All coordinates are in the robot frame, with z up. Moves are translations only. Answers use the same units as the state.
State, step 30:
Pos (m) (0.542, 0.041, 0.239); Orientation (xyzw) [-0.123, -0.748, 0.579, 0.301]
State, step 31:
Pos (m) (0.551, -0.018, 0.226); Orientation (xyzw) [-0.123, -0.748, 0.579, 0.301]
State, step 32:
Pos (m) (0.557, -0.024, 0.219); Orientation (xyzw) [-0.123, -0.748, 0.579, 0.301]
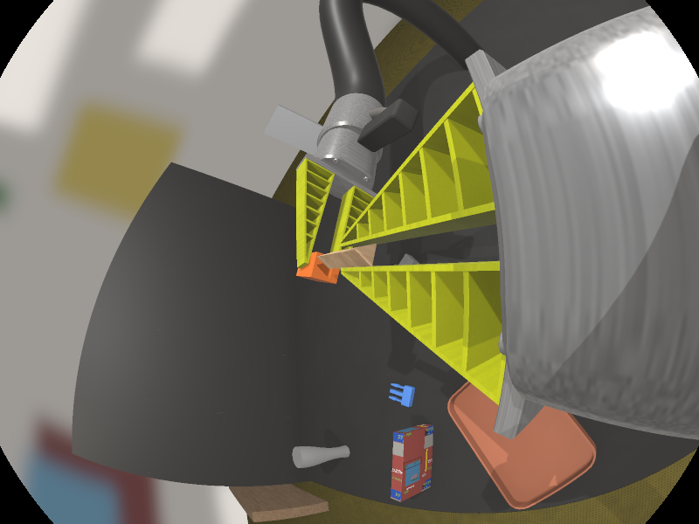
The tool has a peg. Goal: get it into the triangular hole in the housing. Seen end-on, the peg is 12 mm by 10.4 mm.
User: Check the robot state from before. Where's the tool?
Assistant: (0.557, -0.024, 0.219)
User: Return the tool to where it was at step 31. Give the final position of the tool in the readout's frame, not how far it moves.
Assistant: (0.551, -0.018, 0.226)
